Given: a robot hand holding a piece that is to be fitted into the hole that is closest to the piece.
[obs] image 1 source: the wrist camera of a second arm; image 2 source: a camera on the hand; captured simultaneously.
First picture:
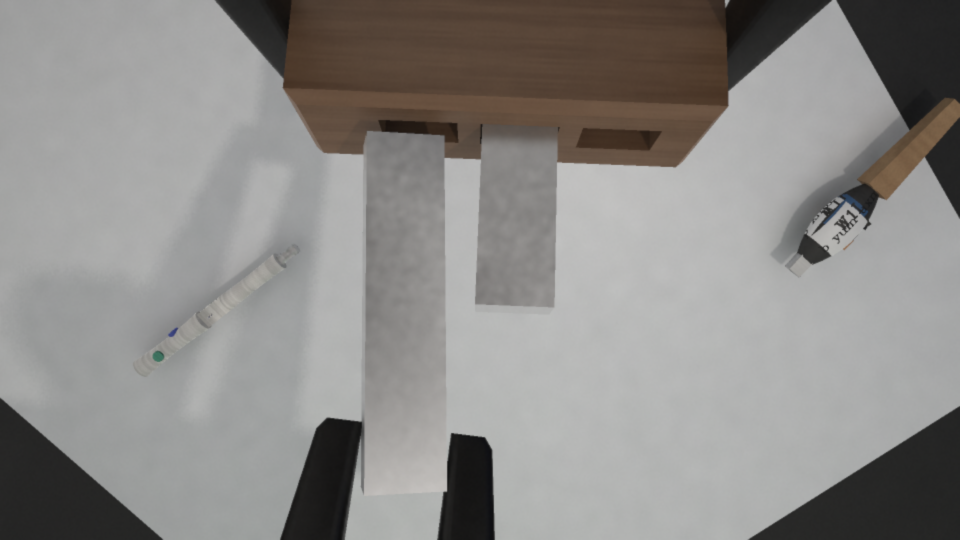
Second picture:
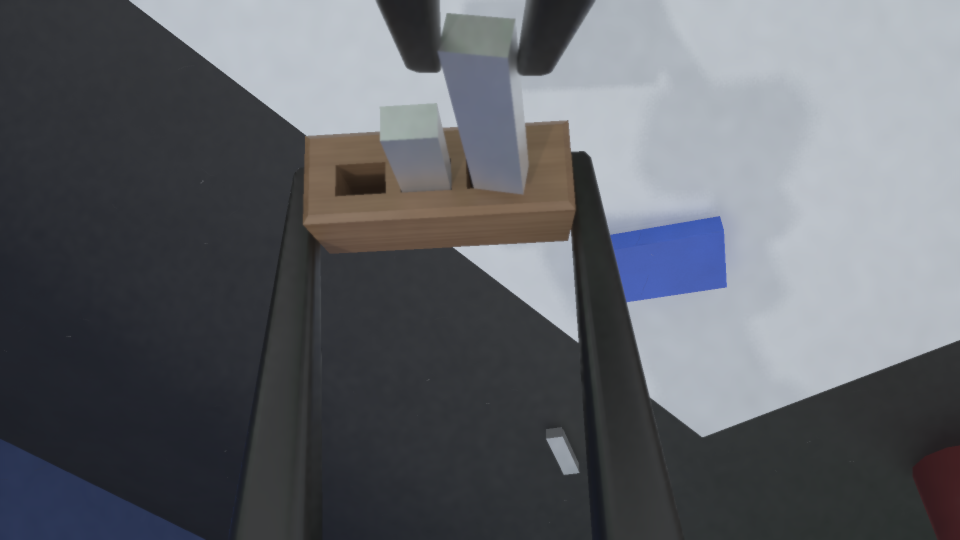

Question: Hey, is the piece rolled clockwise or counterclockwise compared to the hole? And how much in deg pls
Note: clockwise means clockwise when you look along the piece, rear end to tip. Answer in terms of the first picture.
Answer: Clockwise, 12.6°
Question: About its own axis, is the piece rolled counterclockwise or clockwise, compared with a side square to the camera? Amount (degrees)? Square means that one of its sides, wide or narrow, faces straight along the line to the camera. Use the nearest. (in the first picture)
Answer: Clockwise, 6.8°
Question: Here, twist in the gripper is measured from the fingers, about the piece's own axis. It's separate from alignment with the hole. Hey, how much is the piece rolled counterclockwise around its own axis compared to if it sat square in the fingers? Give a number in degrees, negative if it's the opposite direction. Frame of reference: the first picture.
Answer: -10.0
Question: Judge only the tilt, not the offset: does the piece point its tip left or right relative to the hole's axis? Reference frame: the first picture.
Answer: Left
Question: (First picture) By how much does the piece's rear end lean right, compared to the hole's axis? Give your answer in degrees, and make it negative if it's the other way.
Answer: +3.5
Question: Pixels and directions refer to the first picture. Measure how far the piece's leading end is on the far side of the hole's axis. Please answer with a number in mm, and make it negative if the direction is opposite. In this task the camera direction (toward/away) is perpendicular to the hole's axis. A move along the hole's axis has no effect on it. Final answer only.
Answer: -2.5
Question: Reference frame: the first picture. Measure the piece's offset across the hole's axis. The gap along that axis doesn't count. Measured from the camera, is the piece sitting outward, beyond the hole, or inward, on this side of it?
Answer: Inward
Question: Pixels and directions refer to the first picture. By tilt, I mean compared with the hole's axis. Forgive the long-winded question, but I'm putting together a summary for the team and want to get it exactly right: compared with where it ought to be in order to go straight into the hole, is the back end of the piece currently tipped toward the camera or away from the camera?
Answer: Away
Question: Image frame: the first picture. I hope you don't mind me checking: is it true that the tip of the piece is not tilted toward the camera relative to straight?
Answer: No
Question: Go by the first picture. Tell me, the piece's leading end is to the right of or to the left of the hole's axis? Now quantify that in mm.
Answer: Left, 2.7 mm
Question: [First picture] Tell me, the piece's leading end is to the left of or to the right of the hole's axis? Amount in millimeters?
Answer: Left, 2.7 mm
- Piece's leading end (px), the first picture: [403, 140]
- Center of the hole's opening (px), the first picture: [419, 131]
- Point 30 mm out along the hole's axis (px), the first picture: [409, 302]
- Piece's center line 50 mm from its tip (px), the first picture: [402, 443]
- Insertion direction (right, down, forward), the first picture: [0.04, -0.98, 0.20]
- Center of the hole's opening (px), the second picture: [491, 171]
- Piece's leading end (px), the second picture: [501, 176]
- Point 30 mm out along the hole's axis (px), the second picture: [487, 118]
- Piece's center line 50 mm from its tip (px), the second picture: [480, 58]
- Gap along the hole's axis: 2.9 mm
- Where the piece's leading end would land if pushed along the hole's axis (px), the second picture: [501, 181]
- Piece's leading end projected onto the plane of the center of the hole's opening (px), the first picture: [404, 124]
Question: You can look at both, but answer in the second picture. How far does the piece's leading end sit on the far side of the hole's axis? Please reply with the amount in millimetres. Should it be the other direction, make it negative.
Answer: -2.8
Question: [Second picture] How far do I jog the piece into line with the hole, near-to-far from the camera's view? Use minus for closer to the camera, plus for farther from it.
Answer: +2.8 mm
